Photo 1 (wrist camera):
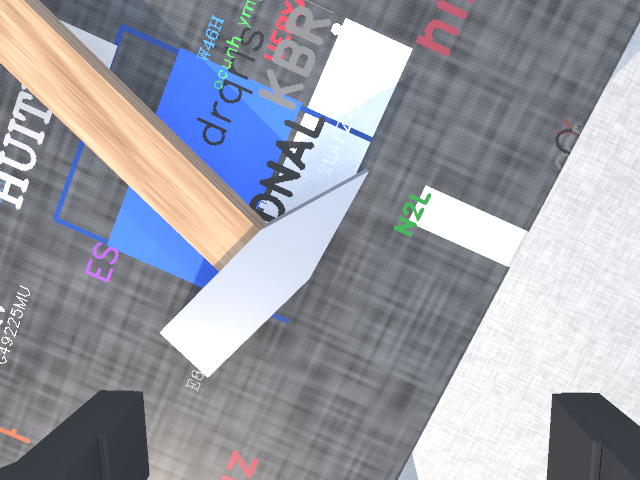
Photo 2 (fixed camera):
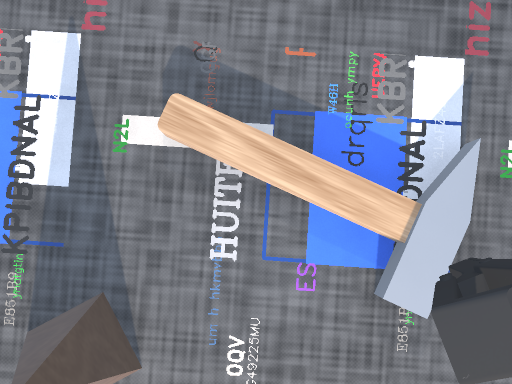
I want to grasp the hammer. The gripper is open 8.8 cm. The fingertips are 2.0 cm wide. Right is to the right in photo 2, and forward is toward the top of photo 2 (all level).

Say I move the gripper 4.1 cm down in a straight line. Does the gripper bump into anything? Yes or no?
No
